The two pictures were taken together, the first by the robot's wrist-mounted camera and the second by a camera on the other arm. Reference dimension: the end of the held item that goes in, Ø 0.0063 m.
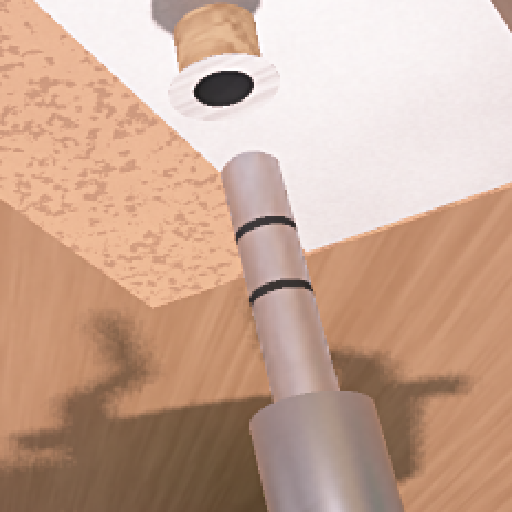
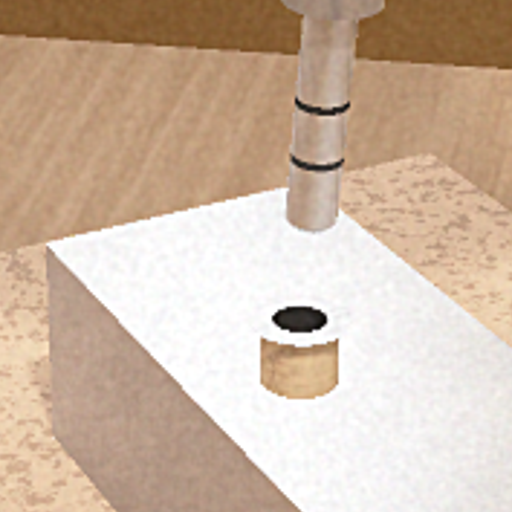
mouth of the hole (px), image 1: (223, 88)
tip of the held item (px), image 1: (247, 162)
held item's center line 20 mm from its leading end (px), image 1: (288, 324)
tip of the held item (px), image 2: (310, 225)
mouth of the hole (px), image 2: (300, 319)
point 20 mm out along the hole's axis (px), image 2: (303, 176)
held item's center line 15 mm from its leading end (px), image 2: (321, 115)
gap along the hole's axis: 12 mm
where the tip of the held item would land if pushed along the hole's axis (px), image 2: (308, 310)
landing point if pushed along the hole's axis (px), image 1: (233, 75)
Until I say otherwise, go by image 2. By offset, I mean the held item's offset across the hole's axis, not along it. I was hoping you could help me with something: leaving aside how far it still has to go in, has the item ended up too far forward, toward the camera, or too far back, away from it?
back
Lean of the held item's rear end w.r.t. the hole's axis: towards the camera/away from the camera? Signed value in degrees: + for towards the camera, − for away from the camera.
0
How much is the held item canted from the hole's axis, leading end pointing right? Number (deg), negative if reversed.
-4
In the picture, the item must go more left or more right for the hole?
More left
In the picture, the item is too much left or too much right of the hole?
Too much right
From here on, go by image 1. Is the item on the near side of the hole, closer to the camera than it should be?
Yes
